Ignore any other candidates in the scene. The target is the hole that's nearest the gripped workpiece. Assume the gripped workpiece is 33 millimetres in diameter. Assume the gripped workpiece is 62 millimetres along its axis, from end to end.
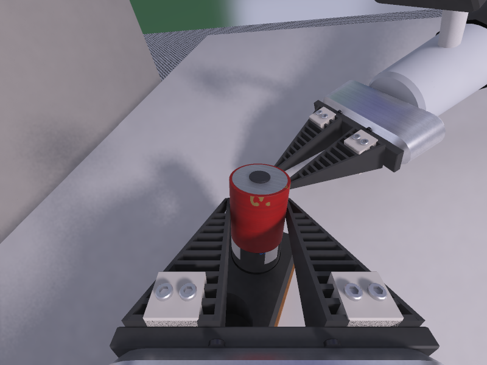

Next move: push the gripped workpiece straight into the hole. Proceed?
Not yet. Tilt the gripped workpiece's rear end 4 degrees to the left and 7 degrees nearer to the camera, pivoting on its tip. Shift the gripped workpiece 2 mm further from the camera. Then push it straight in.
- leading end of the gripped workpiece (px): (255, 252)
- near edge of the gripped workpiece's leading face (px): (257, 273)
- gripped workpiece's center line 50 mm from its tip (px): (258, 194)
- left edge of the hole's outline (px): (231, 252)
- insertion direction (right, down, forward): [0.07, 0.74, 0.66]
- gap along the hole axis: 2 mm
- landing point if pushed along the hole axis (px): (255, 253)
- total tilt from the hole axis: 8 degrees
